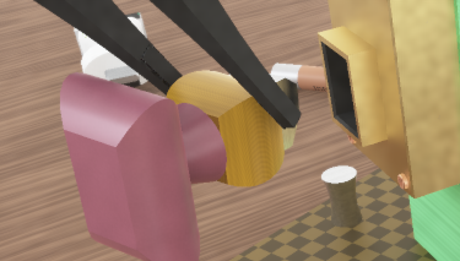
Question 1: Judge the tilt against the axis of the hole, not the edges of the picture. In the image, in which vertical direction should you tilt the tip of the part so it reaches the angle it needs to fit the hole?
Down

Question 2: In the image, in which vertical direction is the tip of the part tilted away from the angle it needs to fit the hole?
Up

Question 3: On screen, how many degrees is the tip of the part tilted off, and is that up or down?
7.7°, up

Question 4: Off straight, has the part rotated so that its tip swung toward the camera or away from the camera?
Away from the camera

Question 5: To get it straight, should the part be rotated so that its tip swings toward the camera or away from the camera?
Toward the camera

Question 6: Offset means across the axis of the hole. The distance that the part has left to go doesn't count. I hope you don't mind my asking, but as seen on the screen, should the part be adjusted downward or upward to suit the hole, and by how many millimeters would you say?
Downward, 2.7 mm

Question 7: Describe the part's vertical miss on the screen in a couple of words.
Too far up

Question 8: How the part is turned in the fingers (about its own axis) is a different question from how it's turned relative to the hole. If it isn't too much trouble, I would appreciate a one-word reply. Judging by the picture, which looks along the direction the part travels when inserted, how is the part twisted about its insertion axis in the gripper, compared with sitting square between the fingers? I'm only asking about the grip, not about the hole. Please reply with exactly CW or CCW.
CW

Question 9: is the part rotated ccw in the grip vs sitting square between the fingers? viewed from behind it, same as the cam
no
